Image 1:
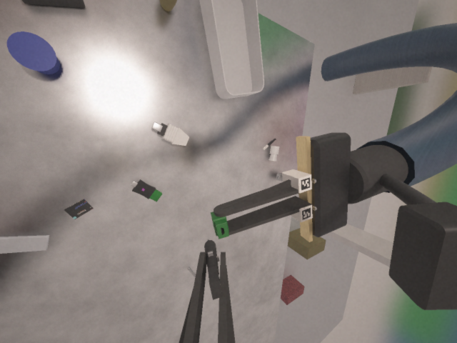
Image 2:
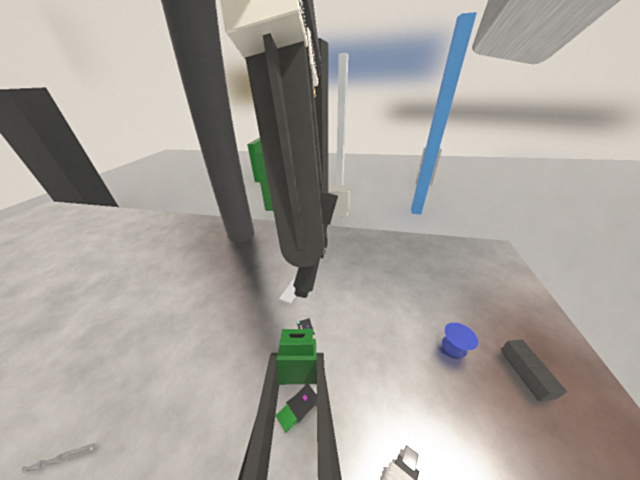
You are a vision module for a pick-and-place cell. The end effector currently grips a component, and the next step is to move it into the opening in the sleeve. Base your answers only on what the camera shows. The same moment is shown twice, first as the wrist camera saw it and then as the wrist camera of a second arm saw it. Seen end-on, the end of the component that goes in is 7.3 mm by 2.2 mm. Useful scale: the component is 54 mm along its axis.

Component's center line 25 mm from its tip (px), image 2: [312, 251]
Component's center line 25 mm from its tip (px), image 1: [211, 259]
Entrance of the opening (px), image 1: [222, 231]
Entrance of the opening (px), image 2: [296, 335]
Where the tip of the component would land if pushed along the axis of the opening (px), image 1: [207, 234]
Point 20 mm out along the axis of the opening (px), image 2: [295, 299]
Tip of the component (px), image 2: [300, 296]
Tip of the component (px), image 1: [209, 243]
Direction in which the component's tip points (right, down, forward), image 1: [-0.15, 0.00, 0.99]
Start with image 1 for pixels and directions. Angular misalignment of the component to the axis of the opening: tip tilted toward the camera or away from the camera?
Away
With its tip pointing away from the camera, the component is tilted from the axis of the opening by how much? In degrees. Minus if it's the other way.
+15
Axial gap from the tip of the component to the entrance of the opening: 12.7 mm
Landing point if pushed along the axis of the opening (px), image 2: [301, 317]
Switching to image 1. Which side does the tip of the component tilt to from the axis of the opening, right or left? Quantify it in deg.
Right, 1°
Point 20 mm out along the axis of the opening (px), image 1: [228, 245]
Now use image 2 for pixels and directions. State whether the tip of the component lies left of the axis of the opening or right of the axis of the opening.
Right
